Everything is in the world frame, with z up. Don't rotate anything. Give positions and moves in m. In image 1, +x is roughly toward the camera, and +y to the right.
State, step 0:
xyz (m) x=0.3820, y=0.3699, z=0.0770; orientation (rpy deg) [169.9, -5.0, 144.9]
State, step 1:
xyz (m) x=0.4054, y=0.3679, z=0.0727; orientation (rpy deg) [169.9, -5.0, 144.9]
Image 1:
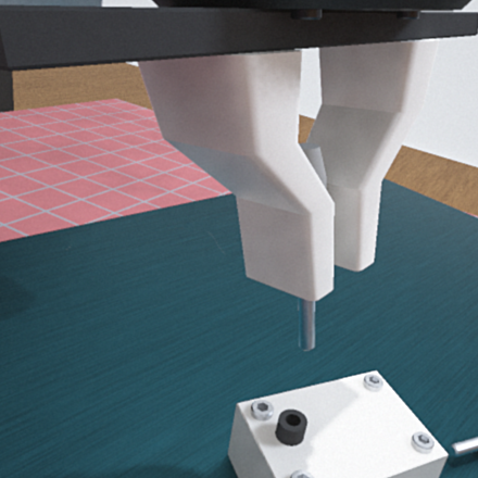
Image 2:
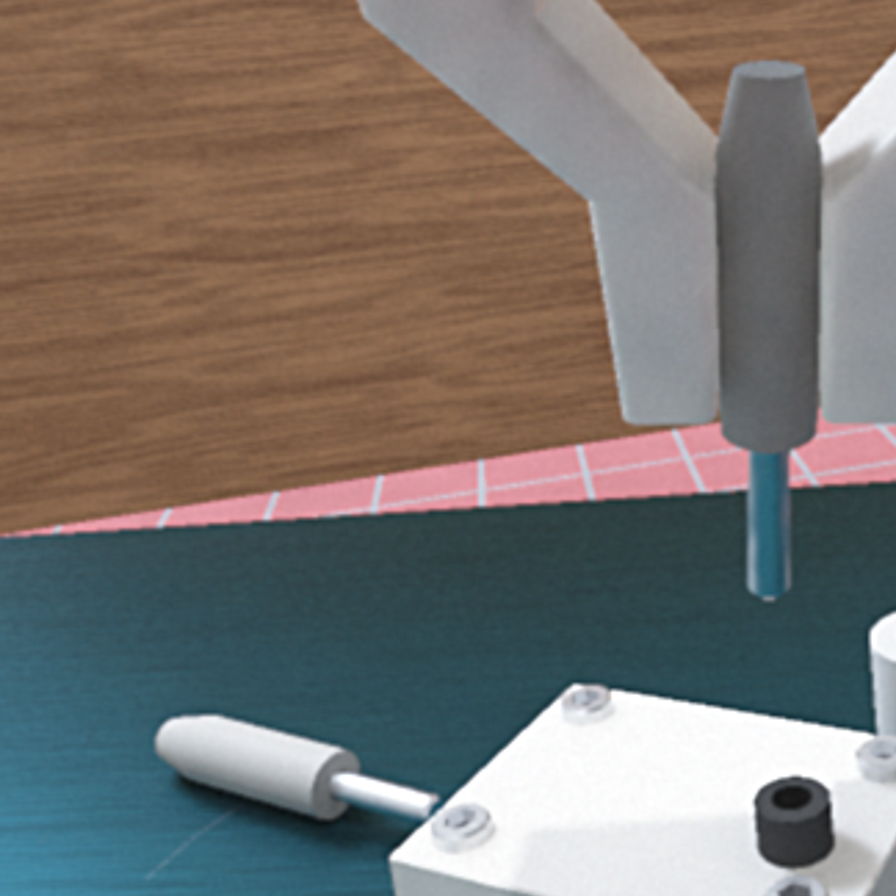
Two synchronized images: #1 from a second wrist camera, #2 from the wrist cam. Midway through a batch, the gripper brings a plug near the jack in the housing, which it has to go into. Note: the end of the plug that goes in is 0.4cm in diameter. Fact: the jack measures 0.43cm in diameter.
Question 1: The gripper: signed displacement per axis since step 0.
x=0.0234, y=-0.0020, z=-0.0043

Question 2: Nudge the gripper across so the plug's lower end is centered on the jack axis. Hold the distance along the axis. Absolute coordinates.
x=0.4063, y=0.3687, z=0.0727

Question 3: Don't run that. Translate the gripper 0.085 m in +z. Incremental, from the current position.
x=0.0000, y=0.0000, z=0.0850
